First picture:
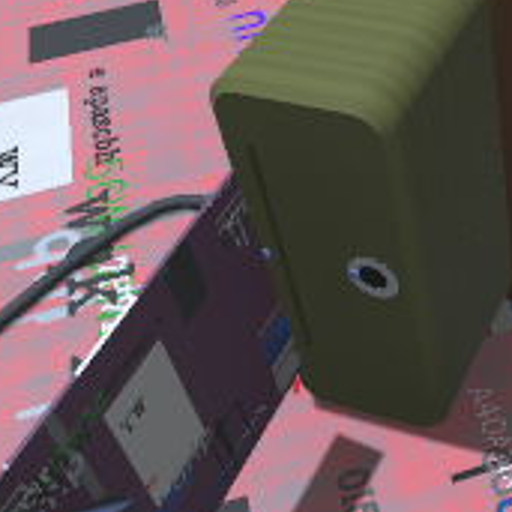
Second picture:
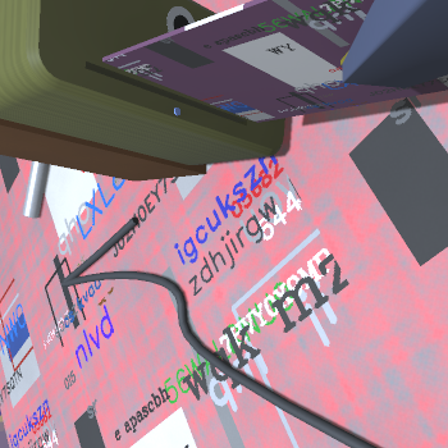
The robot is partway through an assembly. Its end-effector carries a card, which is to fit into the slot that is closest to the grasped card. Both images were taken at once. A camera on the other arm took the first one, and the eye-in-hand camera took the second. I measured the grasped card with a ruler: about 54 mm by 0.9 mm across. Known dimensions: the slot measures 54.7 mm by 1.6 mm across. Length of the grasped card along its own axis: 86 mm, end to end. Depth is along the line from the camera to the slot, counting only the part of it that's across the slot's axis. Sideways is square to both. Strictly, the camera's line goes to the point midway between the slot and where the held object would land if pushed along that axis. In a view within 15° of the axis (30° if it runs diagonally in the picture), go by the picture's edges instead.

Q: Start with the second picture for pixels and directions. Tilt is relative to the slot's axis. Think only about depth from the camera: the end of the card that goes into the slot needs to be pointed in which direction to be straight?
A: Away from the camera
